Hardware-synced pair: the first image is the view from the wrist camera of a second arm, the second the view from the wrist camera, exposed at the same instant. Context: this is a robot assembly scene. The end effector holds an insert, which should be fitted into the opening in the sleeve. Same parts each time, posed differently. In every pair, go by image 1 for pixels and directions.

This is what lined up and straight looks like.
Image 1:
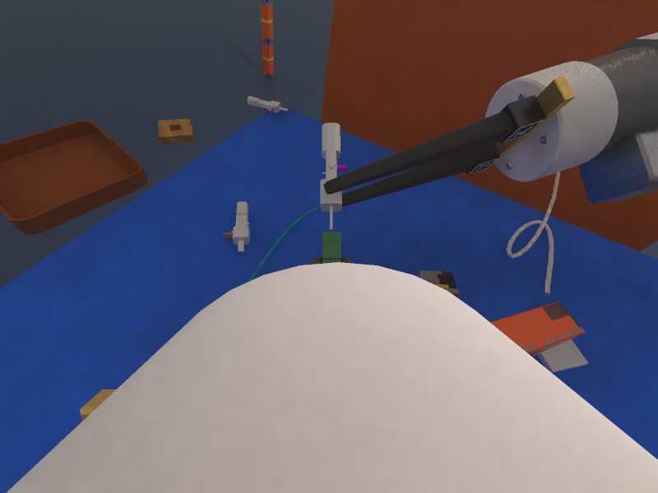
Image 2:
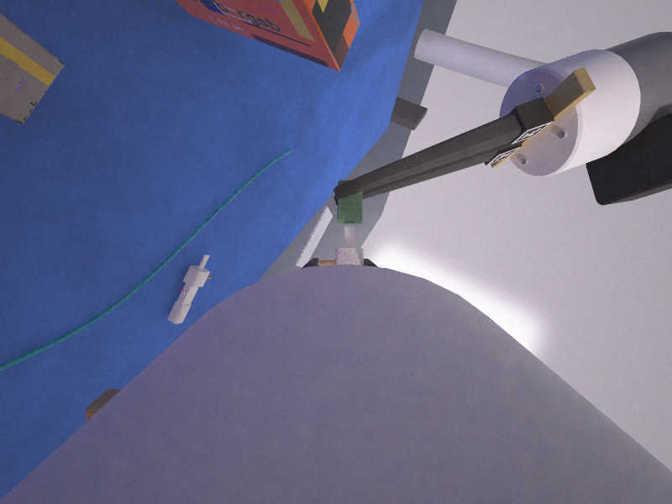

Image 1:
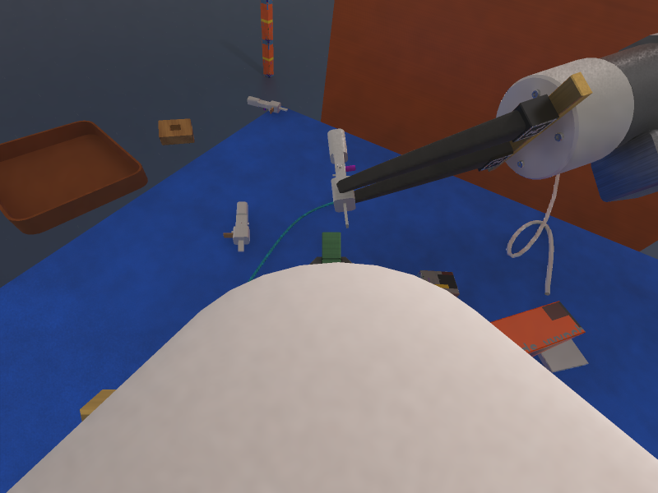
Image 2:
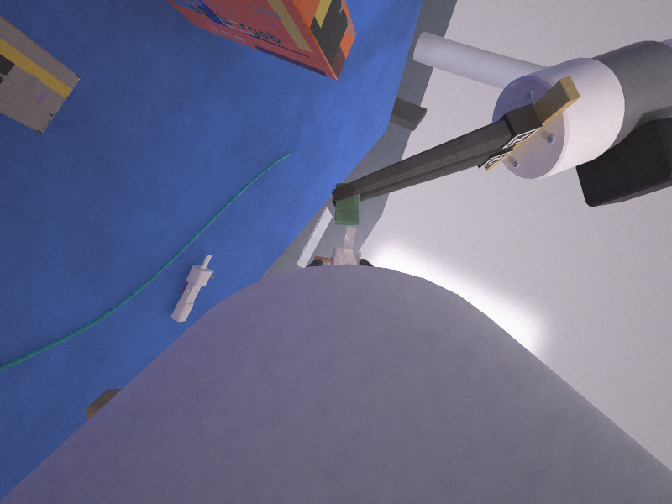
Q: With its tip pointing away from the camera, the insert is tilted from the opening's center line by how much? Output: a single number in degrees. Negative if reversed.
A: -10

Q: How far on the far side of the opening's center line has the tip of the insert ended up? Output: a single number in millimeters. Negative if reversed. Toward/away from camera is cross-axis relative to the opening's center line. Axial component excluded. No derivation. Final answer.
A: -2.2

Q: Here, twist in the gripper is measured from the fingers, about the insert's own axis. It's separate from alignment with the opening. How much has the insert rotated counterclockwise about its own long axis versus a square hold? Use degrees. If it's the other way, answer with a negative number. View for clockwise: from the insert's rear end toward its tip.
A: -6

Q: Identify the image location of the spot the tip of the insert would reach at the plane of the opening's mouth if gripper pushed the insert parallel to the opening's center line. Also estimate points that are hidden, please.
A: [347, 234]

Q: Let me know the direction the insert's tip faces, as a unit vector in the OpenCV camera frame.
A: [0.09, 0.93, -0.34]

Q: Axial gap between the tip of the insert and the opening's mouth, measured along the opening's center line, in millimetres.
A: 4.7 mm

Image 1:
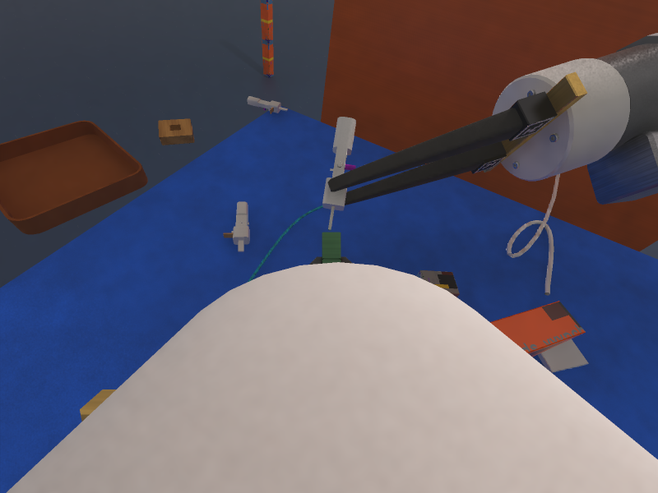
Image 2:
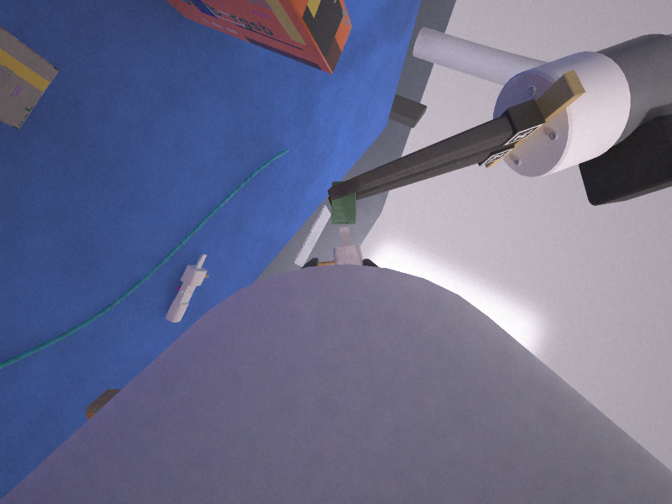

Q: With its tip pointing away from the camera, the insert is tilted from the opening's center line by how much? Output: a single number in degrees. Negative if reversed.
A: 7

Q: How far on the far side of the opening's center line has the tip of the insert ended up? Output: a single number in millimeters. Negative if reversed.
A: -0.4

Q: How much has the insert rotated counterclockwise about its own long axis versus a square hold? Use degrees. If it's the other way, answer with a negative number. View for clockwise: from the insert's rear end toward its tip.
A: 1

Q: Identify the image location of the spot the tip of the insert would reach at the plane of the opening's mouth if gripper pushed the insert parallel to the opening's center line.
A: [329, 234]

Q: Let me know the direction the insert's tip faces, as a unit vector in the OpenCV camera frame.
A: [-0.16, 0.99, -0.05]

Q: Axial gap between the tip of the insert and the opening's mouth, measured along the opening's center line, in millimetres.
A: 2.9 mm
